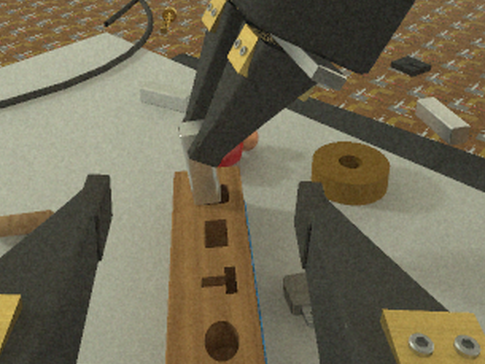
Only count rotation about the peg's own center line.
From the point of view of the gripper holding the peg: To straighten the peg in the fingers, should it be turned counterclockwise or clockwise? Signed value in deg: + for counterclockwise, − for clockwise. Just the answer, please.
+12.4
